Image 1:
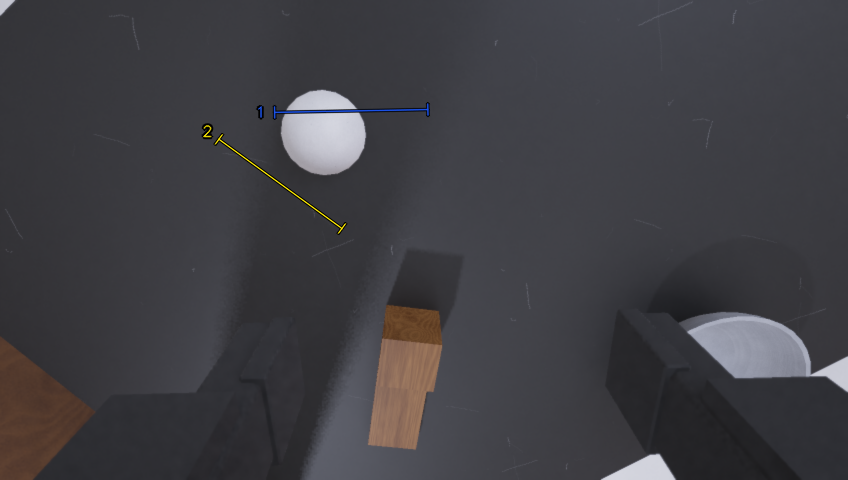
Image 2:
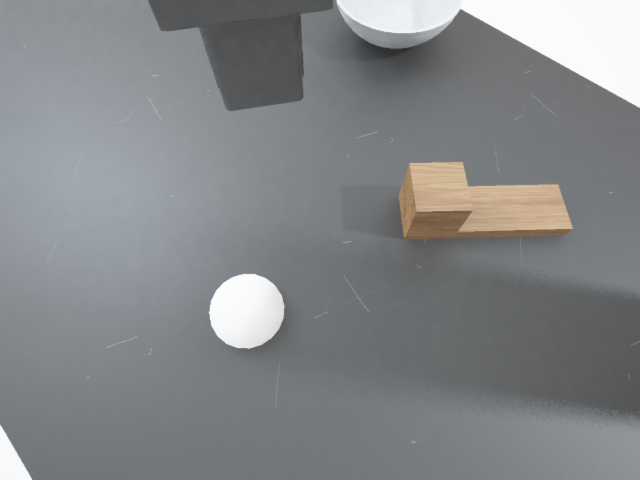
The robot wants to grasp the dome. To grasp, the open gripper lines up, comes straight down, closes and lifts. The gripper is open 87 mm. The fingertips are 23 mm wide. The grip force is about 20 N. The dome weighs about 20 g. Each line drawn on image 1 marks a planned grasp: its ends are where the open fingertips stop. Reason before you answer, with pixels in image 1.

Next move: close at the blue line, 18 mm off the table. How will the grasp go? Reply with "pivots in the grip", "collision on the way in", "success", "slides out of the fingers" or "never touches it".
Open fingertips: (274, 112) and (427, 109)
Way in: clear.
The fingers overlap it by 7 mm from their tips.
They meet a corner or a slope.
That's too steep for friction to hold.
Answer: slides out of the fingers
